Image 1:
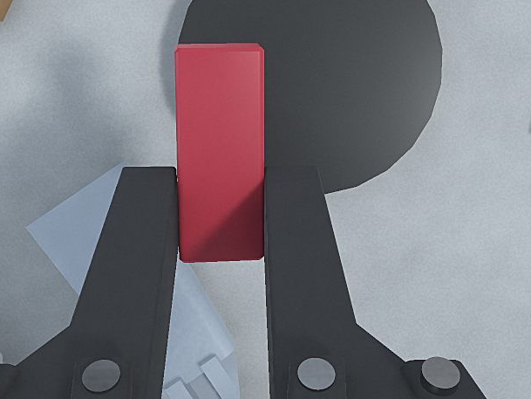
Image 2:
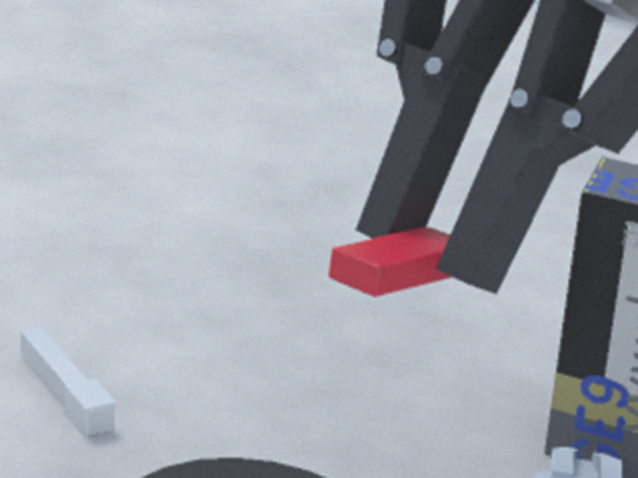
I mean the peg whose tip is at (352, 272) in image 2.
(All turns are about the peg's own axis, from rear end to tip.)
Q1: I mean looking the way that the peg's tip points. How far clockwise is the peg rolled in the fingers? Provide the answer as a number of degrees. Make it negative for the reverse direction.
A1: 4.3
